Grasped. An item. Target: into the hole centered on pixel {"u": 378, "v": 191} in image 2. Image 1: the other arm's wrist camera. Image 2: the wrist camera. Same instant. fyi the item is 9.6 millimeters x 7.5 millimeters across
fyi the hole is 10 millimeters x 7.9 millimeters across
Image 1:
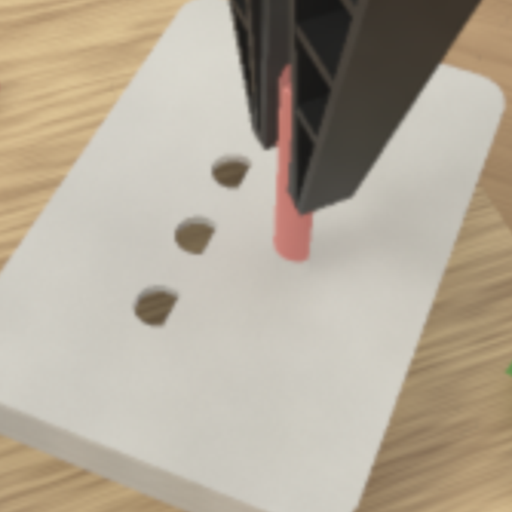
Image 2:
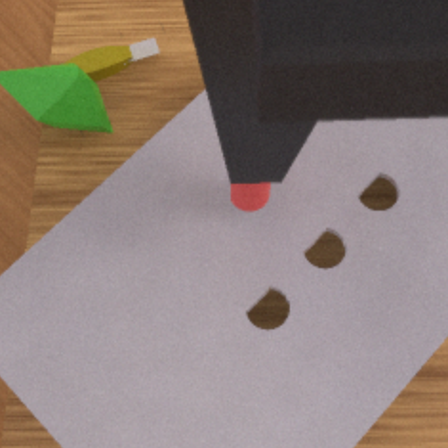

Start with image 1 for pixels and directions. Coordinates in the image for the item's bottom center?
[296, 242]
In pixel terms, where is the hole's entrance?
[158, 305]
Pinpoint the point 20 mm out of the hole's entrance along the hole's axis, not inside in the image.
[153, 246]
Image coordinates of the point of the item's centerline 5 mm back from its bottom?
[297, 229]
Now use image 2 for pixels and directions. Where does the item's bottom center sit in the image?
[249, 193]
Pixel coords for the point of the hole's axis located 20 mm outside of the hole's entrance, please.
[388, 154]
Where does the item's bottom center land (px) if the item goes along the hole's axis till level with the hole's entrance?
[249, 200]
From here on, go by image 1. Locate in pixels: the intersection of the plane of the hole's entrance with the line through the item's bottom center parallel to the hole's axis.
[295, 255]
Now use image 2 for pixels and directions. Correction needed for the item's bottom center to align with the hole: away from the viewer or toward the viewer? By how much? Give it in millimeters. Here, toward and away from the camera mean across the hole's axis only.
6 mm away
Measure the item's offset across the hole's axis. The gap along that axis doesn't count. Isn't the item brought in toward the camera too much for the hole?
Yes
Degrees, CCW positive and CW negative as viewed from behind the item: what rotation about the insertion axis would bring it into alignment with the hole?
-16°
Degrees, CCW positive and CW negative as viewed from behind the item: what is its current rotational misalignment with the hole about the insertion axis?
16°
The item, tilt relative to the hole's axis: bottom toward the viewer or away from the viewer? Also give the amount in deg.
3° toward
